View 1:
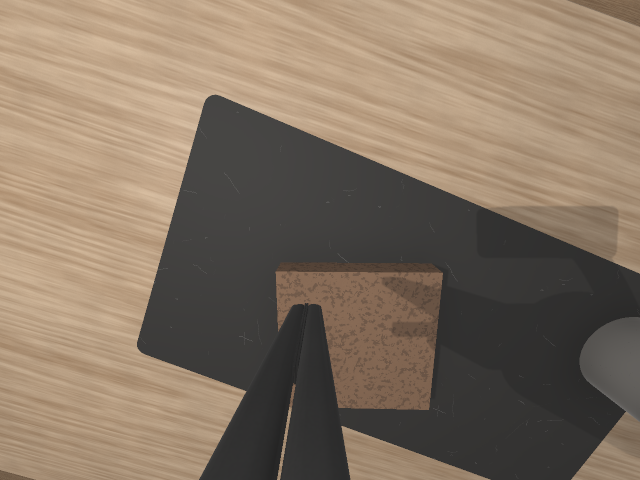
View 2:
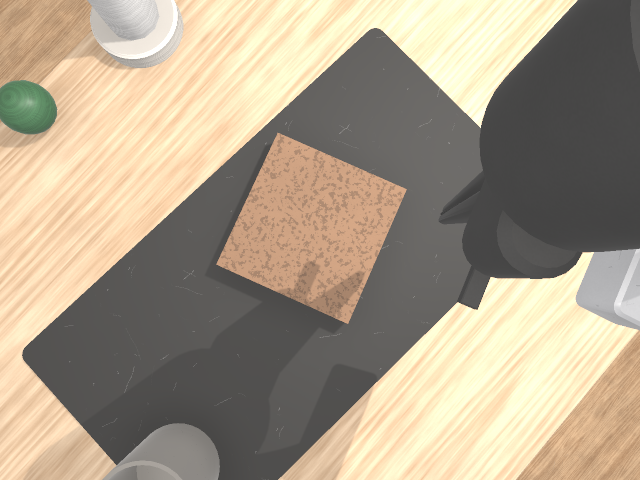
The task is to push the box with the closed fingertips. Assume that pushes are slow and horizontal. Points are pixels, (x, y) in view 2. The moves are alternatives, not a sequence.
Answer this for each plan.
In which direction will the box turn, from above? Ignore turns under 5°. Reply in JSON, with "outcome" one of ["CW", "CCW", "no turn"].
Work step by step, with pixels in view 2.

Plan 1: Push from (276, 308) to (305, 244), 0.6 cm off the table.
Center of mass: (312, 228)
The line of the push goes through the center of mass.
That leaves almost no lever to turn it.
Answer: {"outcome": "no turn"}

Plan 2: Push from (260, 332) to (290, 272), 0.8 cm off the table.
Center of mass: (312, 228)
Looking along the push, its line passes 0.1 cm left of the center of mass.
That leaves almost no lever to turn it.
Answer: {"outcome": "no turn"}
